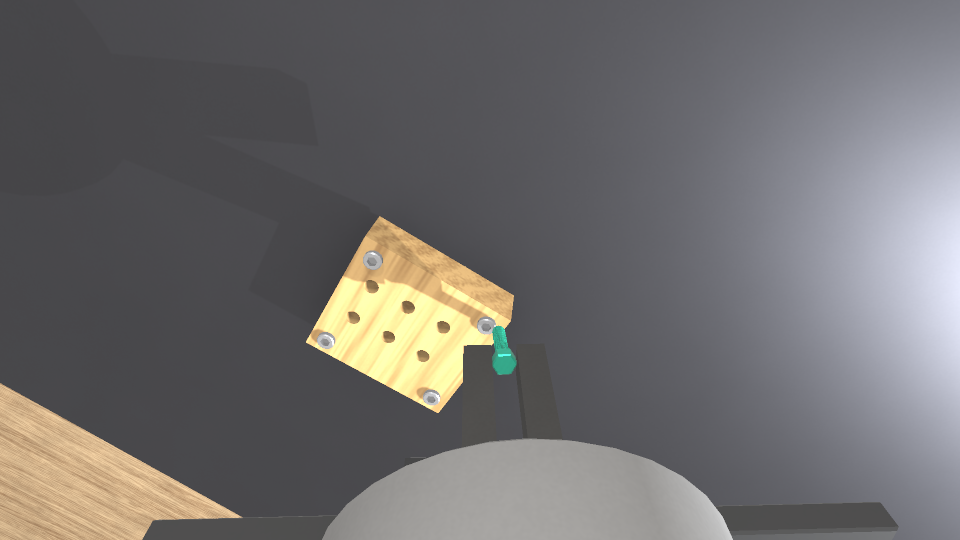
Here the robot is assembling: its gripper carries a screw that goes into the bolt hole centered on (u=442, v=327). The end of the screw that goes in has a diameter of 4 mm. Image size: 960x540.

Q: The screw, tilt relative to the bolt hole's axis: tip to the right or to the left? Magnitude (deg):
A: 7° left
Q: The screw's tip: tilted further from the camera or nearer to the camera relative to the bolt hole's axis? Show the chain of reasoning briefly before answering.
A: Tip at (498, 331)
20 mm back along its center line: (504, 363)
If it were straight, that would be at (492, 372)
The difference has a component of 10.1 px nearer to the camera
At about 2.93 px/mm, that's 10.1 / 2.93 = 3.4 mm
Its tail end leans asin(3.4 / 20) = 10° that way, so its tip points further from the camera
Answer: further
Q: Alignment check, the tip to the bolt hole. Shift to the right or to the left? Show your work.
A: Tip at (498, 331), bolt hole at (442, 327)
Gap along the axis ≈ 3.6 mm
Pushed straight in, it lands at (499, 324)
Its miss has a component of 54.6 px to the right
Scale that way ≈ 3.17 px/mm
Offset = 54.6 / 3.17 = 17.2 mm
Answer: left
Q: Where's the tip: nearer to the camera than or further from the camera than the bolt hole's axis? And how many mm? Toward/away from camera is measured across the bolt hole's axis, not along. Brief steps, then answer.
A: Tip at (498, 331), bolt hole at (442, 327)
Gap along the axis ≈ 3.6 mm
Pushed straight in, it lands at (499, 324)
Its miss has a component of 15.2 px nearer to the camera
Scale that way ≈ 2.63 px/mm
Offset = 15.2 / 2.63 = 5.8 mm
Answer: 5.8 mm nearer
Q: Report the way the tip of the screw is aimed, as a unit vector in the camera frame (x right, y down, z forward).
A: [-0.05, -0.33, 0.94]
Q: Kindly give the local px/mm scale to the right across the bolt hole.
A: 3.1
